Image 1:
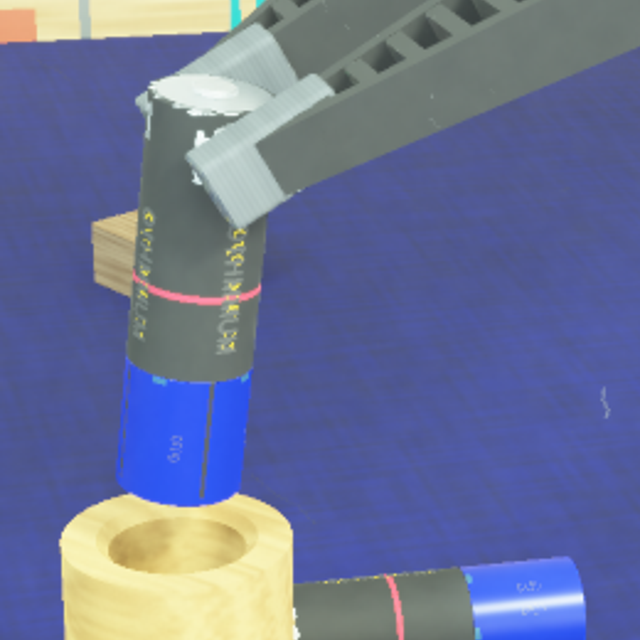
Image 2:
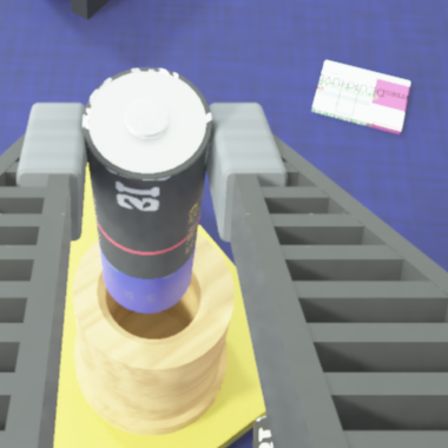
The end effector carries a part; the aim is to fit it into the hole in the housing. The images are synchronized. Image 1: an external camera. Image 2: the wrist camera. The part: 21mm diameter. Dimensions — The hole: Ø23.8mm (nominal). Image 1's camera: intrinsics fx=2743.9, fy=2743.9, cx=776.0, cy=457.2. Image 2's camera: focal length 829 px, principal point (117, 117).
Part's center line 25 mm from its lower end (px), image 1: (190, 348)
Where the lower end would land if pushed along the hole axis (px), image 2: (146, 290)
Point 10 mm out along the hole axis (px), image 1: (175, 485)
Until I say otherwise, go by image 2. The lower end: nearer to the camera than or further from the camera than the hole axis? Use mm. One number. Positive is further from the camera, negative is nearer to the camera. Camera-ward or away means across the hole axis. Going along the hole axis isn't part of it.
-0.2
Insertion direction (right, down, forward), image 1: [-0.06, 0.90, 0.42]
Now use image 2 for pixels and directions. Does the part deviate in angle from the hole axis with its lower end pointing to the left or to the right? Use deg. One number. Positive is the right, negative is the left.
1
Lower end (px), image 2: (147, 269)
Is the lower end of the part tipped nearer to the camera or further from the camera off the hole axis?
Further
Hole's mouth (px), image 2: (153, 290)
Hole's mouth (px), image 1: (177, 537)
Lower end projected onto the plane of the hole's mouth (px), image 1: (180, 541)
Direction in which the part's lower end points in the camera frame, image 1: [-0.17, 0.91, 0.39]
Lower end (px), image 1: (178, 482)
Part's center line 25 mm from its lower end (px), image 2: (147, 228)
